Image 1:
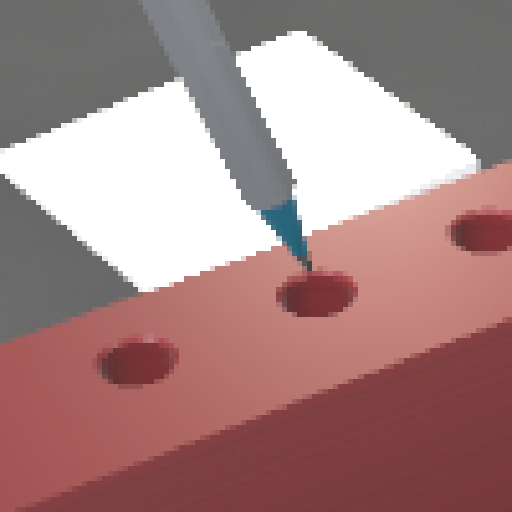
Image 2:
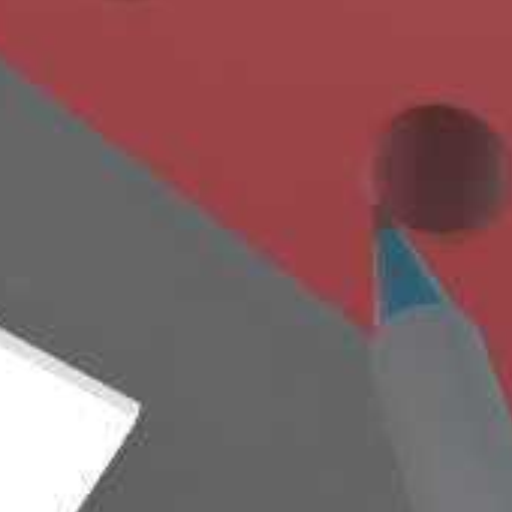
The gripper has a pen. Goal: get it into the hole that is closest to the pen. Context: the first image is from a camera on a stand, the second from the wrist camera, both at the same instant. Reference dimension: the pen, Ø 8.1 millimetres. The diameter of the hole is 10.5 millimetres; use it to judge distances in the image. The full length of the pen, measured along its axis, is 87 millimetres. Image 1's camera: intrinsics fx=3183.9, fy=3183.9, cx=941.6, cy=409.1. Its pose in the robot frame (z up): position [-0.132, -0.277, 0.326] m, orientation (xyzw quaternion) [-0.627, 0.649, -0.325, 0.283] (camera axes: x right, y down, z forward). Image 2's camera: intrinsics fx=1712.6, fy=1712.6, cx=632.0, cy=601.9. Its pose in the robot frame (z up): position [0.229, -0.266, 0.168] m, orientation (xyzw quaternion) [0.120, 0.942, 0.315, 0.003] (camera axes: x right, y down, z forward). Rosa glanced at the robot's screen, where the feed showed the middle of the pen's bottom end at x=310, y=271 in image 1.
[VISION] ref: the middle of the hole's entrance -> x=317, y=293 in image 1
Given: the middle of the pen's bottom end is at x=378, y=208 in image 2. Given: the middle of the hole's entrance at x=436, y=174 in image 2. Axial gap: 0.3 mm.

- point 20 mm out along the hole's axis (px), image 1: x=305, y=181
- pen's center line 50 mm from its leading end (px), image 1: x=186, y=26
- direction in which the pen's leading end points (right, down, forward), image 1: [0.19, 0.64, 0.75]
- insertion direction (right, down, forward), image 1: [-0.04, 0.78, 0.63]
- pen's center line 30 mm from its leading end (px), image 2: x=463, y=465
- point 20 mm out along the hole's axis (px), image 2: x=429, y=290
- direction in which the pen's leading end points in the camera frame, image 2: [-0.28, -0.71, 0.64]
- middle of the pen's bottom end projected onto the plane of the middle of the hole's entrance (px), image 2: x=378, y=207
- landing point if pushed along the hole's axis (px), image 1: x=310, y=273
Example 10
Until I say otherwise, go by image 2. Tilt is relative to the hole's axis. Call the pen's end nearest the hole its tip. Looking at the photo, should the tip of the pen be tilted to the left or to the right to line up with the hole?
To the right.
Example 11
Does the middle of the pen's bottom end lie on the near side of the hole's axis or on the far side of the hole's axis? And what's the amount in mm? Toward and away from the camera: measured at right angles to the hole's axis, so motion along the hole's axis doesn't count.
far side, 3.3 mm
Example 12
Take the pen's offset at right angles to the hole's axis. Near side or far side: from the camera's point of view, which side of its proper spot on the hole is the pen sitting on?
Far side
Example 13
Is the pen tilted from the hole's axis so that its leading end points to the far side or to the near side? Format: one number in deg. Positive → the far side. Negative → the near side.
-9
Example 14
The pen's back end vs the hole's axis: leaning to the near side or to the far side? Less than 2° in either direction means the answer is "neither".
far side
